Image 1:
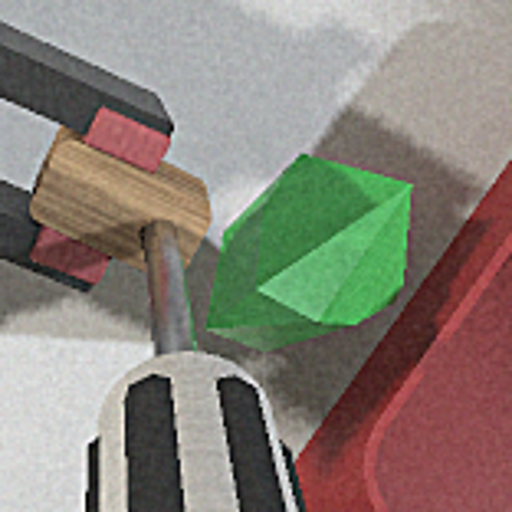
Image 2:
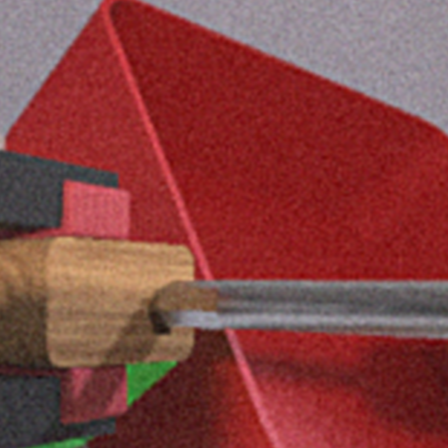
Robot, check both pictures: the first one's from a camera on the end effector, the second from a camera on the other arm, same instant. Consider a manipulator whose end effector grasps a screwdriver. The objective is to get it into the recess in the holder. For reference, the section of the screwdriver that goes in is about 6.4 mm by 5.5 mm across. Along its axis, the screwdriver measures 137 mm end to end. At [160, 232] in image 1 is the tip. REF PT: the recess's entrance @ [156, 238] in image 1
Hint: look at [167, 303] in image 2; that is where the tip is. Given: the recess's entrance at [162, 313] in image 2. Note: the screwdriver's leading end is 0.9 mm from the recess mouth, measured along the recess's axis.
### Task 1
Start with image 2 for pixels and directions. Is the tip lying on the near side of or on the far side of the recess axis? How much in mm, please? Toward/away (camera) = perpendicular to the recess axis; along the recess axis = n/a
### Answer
0.0 mm
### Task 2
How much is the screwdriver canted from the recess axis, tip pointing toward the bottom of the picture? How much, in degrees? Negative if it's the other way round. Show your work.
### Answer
Tip at [167, 303]
30 mm back along its center line: [372, 308]
If it were straight, that would be at [370, 304]
The difference has a component of 3.3 px toward the bottom of the picture
At about 8.36 px/mm, that's 3.3 / 8.36 = 0.4 mm
Its rear end leans asin(0.4 / 30) = 1° that way, so its tip points toward the top of the picture
Answer: -1
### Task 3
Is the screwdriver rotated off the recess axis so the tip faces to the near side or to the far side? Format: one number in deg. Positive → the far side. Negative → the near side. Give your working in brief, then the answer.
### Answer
Tip at [167, 303]
30 mm back along its center line: [372, 308]
If it were straight, that would be at [370, 304]
The difference has a component of 2.1 px to the far side
At about 3.81 px/mm, that's 2.1 / 3.81 = 0.6 mm
Its rear end leans asin(0.6 / 30) = 1° that way, so its tip points to the near side
Answer: -1
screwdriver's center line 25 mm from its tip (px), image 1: [166, 283]
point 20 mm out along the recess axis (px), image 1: [160, 275]
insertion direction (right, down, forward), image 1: [0.05, -0.47, 0.88]
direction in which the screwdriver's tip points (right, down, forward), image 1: [0.04, -0.49, 0.87]
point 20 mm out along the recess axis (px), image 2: [289, 315]
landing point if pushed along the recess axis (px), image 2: [162, 303]
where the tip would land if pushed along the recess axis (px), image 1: [160, 231]
